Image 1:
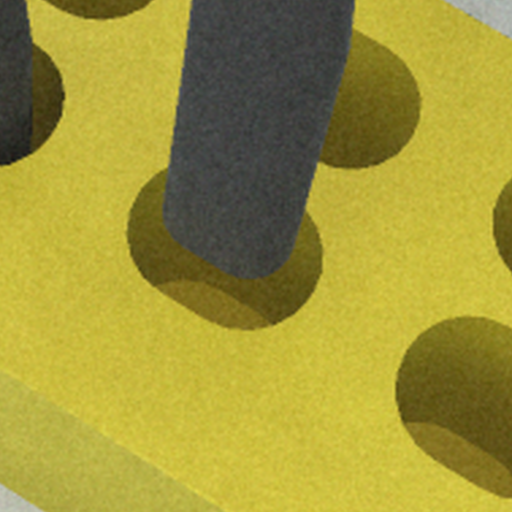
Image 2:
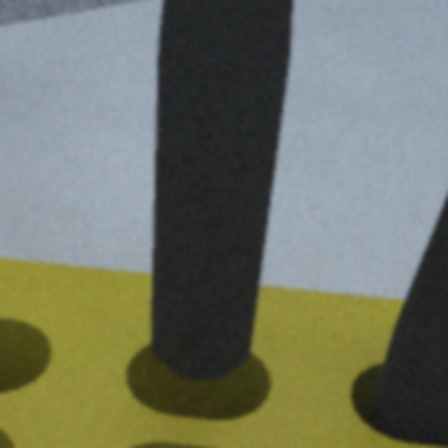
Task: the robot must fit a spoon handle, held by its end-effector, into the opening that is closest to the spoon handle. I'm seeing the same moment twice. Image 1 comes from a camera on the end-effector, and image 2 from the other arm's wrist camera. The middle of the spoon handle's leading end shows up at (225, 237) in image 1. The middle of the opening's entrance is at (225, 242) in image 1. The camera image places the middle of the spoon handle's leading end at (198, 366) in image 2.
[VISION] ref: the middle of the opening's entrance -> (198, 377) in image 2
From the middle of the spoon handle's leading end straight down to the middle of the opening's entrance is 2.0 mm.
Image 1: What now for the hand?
It's lined up and straight, so slide it straight in.

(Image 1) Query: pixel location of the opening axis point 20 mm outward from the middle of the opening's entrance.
(242, 161)

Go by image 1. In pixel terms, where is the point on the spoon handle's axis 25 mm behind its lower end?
(247, 133)

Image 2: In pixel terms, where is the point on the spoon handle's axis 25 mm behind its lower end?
(210, 222)

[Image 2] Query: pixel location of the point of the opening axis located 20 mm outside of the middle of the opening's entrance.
(207, 268)

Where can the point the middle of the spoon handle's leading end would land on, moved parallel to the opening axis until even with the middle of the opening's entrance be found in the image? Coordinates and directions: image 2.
(198, 375)

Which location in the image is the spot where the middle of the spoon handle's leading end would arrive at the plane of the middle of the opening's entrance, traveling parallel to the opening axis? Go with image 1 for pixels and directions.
(224, 245)
